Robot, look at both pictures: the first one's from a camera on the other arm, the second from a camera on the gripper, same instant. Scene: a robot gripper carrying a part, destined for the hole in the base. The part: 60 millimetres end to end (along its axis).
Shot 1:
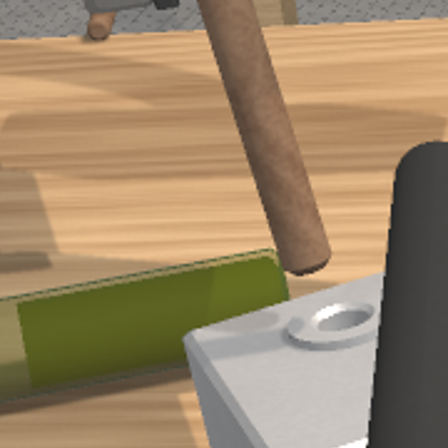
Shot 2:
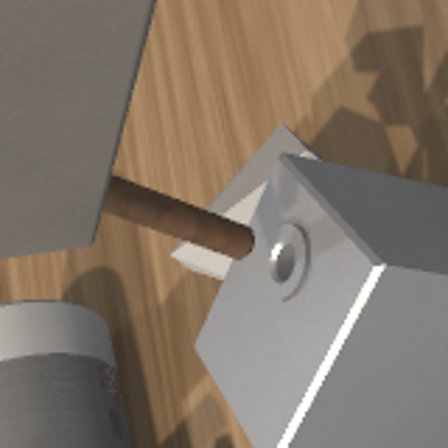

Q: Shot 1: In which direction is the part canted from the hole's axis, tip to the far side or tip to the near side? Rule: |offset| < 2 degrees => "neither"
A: Near side

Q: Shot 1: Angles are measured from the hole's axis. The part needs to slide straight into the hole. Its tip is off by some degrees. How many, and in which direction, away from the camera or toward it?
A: 8 degrees, toward the camera.

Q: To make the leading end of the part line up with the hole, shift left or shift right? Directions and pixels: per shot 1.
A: Right

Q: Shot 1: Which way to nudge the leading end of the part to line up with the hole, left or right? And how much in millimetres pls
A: Right, 2.1 mm

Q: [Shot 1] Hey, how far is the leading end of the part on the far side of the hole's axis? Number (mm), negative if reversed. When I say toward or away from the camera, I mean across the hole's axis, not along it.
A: 0.4

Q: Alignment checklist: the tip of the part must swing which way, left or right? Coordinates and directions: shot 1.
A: left
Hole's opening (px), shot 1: (342, 316)
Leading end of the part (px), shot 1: (310, 269)
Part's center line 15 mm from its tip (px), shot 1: (265, 130)
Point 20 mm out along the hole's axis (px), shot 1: (301, 135)
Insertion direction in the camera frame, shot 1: [0.18, 0.91, 0.38]
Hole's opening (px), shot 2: (282, 261)
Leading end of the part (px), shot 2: (247, 245)
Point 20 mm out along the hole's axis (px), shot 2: (165, 243)
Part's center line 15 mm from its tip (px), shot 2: (164, 213)
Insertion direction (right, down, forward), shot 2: [0.89, 0.07, 0.45]
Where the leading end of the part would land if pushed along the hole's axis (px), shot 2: (279, 250)
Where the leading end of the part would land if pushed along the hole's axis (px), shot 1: (321, 319)
